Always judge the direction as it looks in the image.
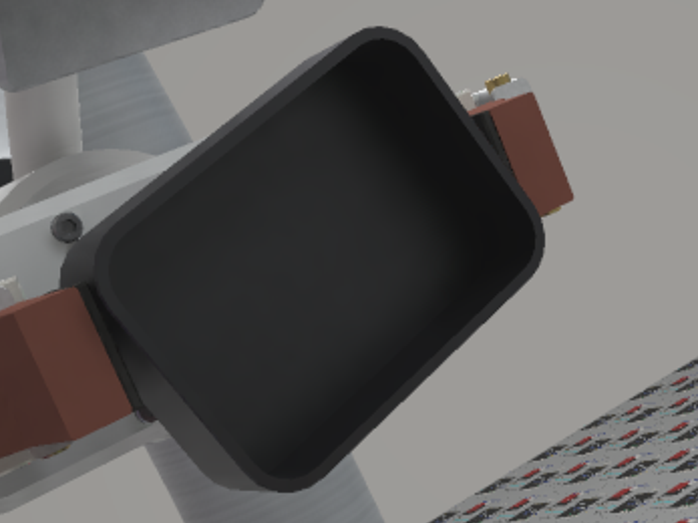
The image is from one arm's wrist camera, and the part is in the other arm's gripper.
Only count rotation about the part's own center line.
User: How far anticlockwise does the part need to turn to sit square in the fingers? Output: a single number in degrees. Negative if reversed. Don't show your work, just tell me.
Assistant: -16
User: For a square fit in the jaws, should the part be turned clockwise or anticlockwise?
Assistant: Clockwise
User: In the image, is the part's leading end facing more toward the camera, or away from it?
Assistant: Toward
